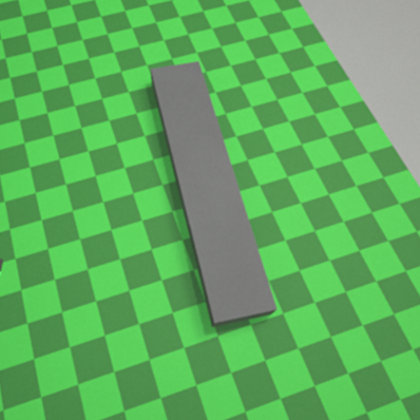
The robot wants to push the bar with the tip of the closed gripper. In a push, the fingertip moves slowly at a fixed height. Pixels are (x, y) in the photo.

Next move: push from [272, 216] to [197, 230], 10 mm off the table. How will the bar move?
It slides, and turns clockwise by about 25° (seen from above).
